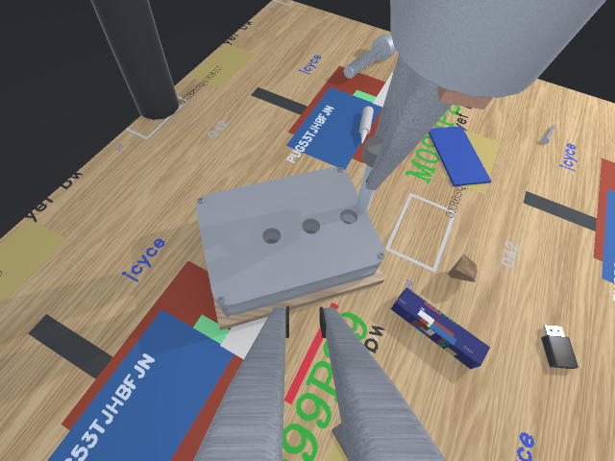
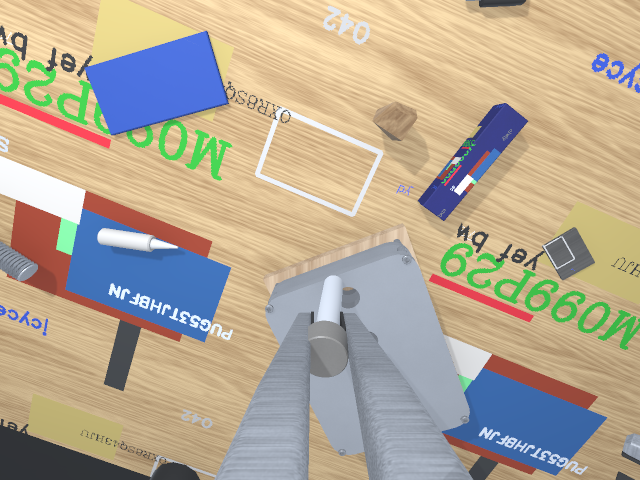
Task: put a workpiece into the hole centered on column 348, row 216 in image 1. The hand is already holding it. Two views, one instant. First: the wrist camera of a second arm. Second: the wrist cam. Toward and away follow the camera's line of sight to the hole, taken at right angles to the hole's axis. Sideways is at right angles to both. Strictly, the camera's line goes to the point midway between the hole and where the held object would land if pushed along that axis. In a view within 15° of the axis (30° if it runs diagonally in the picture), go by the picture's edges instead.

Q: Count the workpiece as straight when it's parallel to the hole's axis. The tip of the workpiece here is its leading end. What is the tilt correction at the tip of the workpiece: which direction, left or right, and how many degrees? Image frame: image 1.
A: Left, 2°

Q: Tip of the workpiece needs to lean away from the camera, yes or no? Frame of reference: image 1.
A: Yes

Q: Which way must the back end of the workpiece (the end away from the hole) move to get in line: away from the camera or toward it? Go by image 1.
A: Toward it

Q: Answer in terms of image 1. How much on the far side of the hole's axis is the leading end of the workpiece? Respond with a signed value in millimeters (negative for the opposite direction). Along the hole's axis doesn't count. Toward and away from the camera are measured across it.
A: +11.7

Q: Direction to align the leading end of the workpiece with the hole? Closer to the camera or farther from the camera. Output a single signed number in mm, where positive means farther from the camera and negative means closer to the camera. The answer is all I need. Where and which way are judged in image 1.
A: -11.7
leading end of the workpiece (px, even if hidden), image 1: (362, 207)
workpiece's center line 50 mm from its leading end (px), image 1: (374, 166)
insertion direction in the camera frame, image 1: [-0.04, 0.50, 0.86]
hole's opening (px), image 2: (348, 297)
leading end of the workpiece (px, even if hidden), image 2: (333, 282)
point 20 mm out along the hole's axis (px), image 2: (349, 314)
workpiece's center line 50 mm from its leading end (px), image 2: (327, 329)
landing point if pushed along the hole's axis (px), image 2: (333, 281)
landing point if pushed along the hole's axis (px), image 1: (361, 209)

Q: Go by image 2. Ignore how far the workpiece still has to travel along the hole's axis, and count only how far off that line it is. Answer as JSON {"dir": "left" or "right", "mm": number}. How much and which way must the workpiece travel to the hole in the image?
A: {"dir": "right", "mm": 8.7}

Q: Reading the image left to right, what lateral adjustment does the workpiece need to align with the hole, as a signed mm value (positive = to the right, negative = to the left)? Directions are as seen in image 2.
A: +8.7 mm
